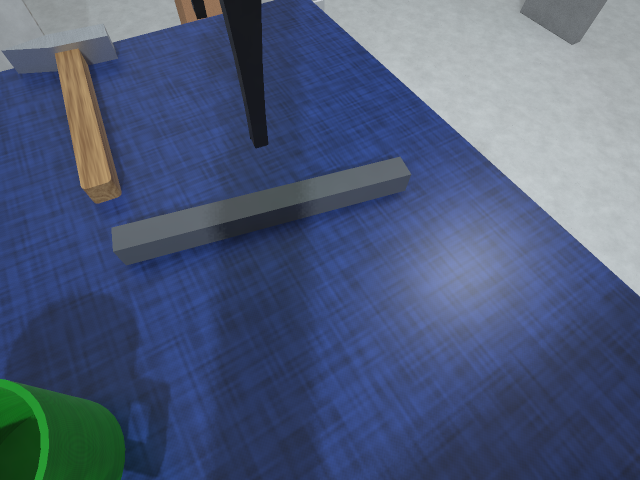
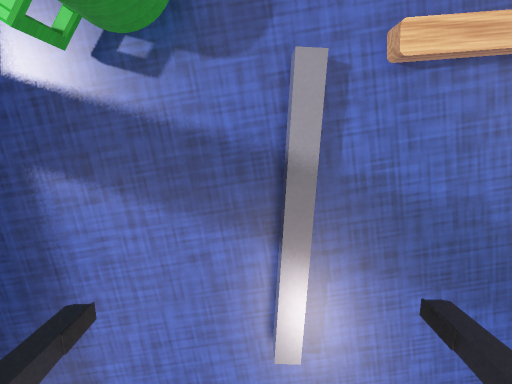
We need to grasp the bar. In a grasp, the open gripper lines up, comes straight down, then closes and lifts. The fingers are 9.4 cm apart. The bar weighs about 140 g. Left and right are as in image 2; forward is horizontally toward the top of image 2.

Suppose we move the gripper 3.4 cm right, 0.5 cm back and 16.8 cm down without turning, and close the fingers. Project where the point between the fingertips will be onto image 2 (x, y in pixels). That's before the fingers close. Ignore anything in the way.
(296, 199)

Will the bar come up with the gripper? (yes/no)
yes

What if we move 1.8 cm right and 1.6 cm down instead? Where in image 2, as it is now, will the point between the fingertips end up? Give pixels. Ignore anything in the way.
(309, 281)

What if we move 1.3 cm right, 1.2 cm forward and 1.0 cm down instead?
(297, 256)

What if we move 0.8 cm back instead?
(257, 331)
